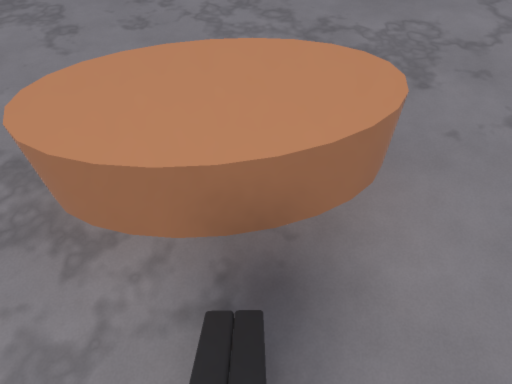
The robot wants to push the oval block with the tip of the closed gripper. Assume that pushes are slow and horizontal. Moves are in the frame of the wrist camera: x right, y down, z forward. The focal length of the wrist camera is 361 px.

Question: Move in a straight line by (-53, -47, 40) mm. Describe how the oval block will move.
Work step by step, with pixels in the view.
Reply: The push goes from (235, 340) to (114, 186).
In the view, it goes mostly up.
The center of mass is at (216, 131). Projected to the push's height, it's at (218, 146).
The push's line passes left of the center of mass.
Pushing up, left of the center of mass, turns it clockwise.
Answer: It slides, and turns clockwise by about 20° (seen from above).
